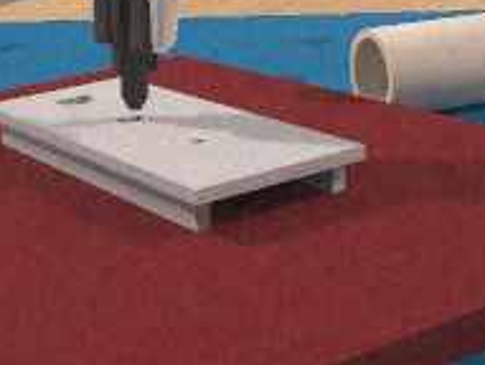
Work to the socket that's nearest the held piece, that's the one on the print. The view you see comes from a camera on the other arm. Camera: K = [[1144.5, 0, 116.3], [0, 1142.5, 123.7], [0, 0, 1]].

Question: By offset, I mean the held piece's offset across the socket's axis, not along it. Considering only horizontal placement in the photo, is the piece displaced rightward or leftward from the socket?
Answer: It's displaced rightward.
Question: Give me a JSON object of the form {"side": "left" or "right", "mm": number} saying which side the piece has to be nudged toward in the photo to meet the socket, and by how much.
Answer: {"side": "left", "mm": 1.1}
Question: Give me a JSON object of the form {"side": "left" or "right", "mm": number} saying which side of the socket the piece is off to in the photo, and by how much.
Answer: {"side": "right", "mm": 1.1}
